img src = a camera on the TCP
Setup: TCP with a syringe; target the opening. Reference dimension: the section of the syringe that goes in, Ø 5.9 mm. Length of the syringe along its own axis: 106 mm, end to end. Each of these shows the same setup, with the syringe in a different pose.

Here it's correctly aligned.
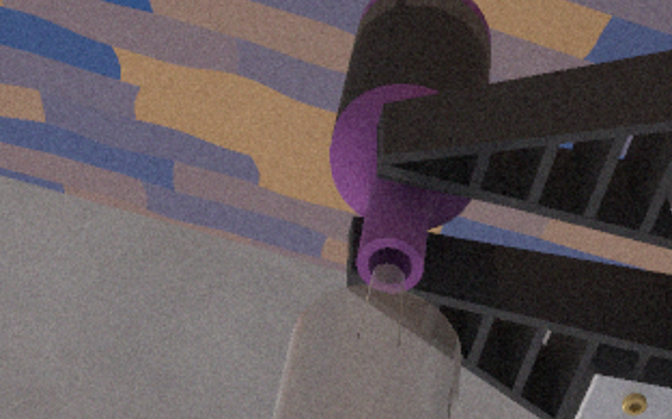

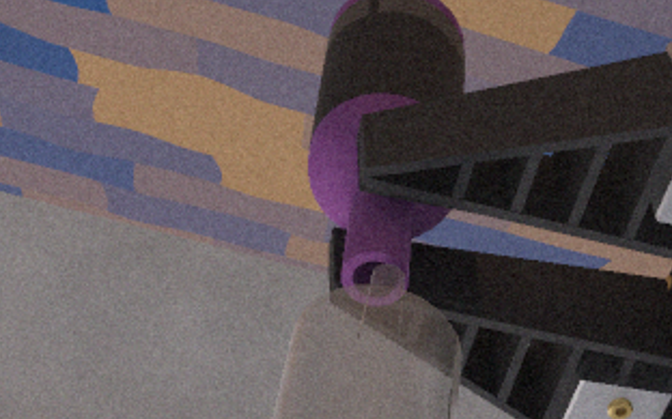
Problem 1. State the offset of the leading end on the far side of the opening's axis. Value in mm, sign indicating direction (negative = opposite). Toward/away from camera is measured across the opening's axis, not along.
-0.9
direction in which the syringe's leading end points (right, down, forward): [0.02, -0.69, 0.72]

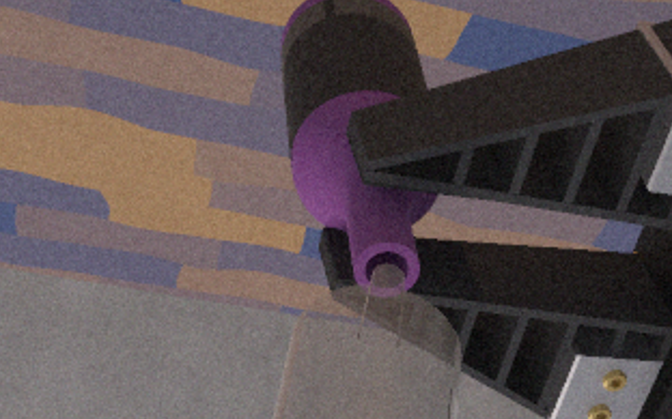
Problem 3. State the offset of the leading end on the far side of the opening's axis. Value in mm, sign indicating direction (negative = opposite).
-1.4
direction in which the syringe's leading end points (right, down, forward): [0.02, -0.69, 0.72]

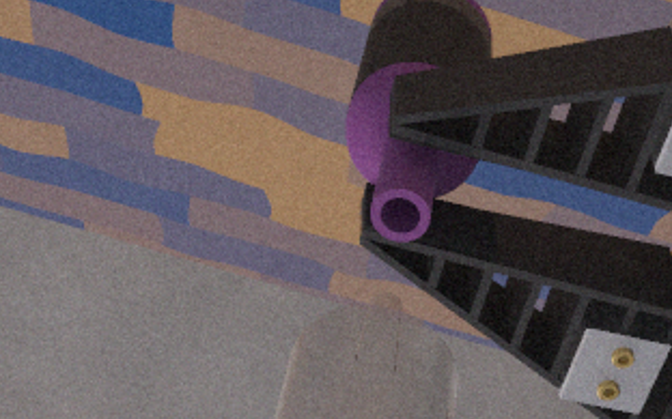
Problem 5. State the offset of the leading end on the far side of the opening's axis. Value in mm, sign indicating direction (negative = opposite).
-0.1
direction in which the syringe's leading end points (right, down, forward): [0.02, -0.64, 0.76]

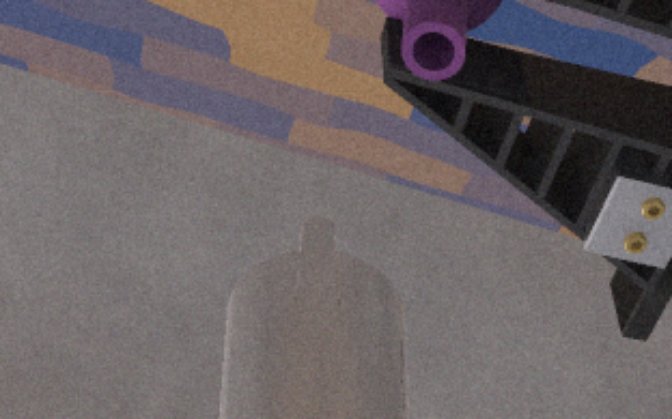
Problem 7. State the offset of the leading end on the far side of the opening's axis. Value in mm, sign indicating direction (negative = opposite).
11.9
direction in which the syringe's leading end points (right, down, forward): [-0.09, -0.76, 0.64]

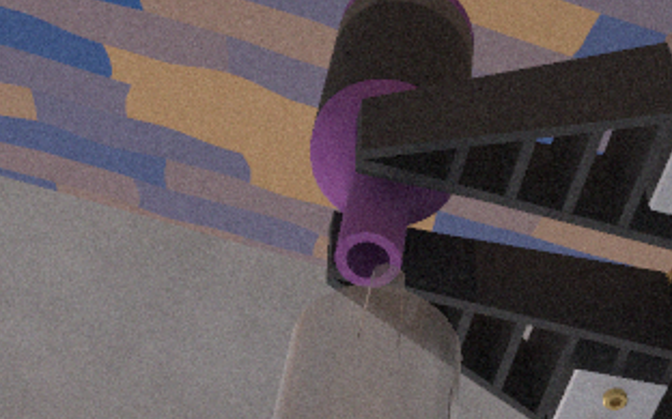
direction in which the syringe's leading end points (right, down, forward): [0.02, -0.69, 0.72]

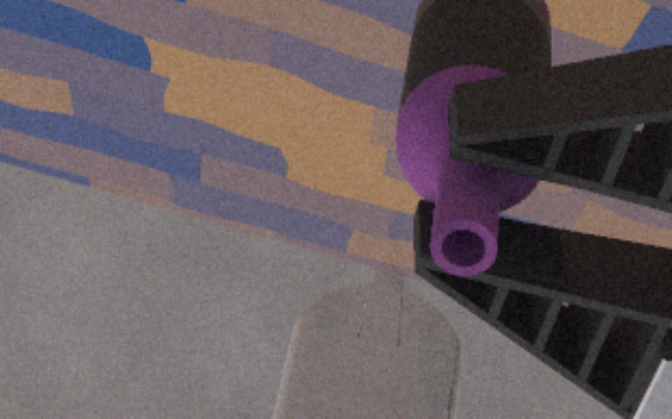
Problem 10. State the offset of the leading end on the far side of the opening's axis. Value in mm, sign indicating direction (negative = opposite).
4.9
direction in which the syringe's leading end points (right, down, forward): [0.02, -0.69, 0.72]

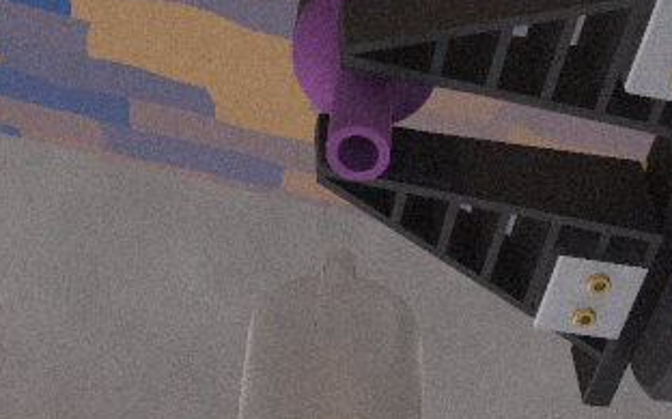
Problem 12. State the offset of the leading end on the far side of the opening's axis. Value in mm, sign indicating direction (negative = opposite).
4.0
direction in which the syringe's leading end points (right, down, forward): [-0.07, -0.72, 0.70]
